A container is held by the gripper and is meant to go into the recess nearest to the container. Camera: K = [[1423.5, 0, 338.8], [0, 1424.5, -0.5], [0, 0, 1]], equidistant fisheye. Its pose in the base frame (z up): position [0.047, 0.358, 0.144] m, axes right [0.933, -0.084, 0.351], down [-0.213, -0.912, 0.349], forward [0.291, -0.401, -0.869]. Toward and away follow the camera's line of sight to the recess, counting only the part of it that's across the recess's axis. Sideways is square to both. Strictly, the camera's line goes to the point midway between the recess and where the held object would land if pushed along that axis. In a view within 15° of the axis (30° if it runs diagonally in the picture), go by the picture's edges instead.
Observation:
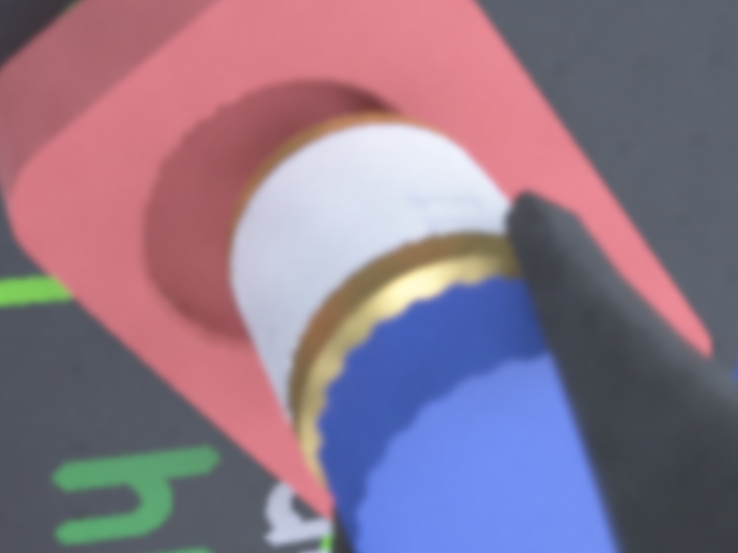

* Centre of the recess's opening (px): x=290, y=221
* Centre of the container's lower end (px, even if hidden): x=353, y=229
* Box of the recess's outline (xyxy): [145, 86, 426, 345]
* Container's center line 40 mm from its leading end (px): x=492, y=452
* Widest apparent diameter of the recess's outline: 296 px
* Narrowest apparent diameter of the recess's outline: 241 px
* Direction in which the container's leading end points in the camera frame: [-0.27, -0.31, 0.91]
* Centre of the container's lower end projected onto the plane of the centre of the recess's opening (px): x=341, y=214
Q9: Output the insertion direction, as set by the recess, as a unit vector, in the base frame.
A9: [0.00, 0.00, -1.00]
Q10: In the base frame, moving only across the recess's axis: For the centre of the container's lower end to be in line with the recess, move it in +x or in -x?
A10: -x
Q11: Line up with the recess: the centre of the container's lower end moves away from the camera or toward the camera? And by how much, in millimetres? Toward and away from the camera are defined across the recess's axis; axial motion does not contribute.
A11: Toward, 3.0 mm
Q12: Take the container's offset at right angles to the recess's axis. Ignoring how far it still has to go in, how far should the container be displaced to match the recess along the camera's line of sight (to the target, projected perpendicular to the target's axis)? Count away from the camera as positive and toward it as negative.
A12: -3.0 mm
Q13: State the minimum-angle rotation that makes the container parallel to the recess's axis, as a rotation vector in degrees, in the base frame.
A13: [3, 4, 0]
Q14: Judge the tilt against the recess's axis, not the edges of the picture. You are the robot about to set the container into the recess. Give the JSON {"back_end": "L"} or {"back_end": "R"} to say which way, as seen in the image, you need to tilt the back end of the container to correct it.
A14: {"back_end": "R"}
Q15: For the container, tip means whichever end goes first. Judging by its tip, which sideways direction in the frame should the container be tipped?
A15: Left
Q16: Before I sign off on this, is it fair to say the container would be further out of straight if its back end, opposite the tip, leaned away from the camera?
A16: No
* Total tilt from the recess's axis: 5.5°
